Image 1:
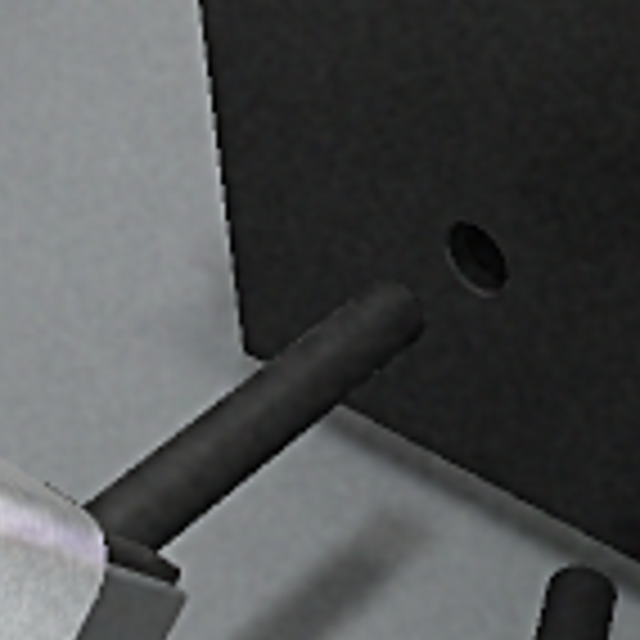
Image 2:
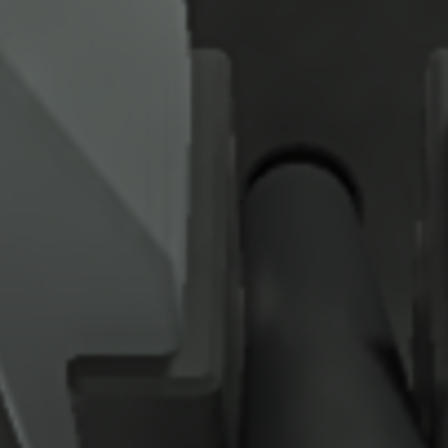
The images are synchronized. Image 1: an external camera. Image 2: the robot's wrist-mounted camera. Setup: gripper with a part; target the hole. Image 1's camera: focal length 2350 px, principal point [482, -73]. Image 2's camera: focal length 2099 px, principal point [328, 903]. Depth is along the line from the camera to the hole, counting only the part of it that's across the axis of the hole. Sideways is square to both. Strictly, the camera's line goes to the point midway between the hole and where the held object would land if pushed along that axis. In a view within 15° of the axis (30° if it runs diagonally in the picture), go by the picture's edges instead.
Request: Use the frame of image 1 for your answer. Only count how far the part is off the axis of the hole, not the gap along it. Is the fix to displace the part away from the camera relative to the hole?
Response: Yes
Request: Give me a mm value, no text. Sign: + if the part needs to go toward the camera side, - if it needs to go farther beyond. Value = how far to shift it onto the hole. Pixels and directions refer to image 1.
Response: -0.8
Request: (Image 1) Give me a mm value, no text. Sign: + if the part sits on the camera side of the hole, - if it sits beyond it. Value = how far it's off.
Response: 0.8
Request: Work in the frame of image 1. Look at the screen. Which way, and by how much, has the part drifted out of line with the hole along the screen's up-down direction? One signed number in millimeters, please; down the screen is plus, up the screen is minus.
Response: -0.7 mm
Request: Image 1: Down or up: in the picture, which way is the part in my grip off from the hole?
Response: up
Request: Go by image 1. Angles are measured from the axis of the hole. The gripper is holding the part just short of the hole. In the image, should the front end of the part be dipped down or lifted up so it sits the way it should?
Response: down
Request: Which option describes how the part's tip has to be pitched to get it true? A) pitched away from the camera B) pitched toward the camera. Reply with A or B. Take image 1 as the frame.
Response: B
